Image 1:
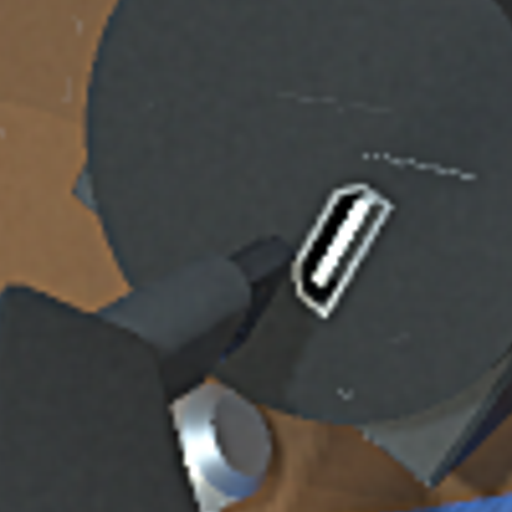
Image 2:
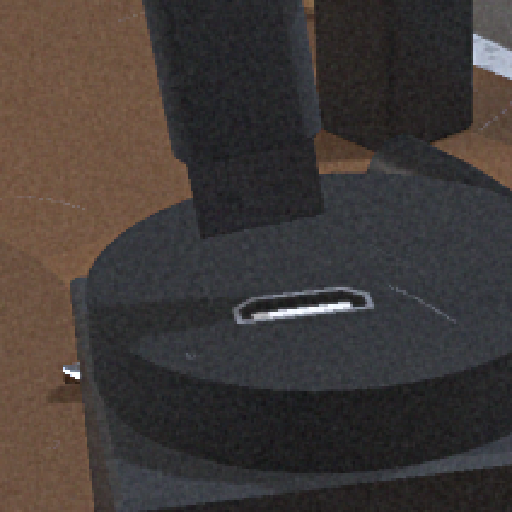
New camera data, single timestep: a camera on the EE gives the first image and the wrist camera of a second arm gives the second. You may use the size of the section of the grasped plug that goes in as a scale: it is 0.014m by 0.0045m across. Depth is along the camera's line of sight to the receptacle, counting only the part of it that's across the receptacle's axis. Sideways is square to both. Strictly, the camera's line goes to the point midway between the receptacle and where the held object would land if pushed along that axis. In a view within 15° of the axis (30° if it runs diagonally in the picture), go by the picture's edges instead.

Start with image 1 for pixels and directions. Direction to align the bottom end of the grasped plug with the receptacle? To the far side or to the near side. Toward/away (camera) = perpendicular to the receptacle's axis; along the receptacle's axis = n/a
Near side
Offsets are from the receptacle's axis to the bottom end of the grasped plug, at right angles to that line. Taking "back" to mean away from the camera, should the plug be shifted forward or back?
forward
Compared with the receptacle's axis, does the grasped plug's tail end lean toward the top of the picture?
No
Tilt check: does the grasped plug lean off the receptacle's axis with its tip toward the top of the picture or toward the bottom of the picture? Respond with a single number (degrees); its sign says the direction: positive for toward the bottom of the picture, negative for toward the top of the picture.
-2
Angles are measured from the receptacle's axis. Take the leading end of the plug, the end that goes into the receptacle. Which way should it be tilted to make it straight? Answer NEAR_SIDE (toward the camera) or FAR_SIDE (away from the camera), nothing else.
FAR_SIDE
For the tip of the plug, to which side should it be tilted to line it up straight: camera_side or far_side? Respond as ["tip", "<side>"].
["tip", "far_side"]
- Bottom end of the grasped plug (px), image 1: (256, 285)
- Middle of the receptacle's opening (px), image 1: (336, 245)
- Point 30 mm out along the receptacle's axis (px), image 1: (176, 334)
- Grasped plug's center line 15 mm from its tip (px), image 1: (165, 341)
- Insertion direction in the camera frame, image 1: [0.56, -0.09, 0.82]
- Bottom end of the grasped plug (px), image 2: (261, 219)
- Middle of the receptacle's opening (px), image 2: (301, 304)
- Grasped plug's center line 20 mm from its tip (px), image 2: (230, 45)
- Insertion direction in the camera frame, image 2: [0.06, 0.81, 0.58]
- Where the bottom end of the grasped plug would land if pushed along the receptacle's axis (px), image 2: (265, 299)
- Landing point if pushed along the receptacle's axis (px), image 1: (303, 259)
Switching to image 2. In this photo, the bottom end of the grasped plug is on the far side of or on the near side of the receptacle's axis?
Far side
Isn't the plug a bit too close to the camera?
No
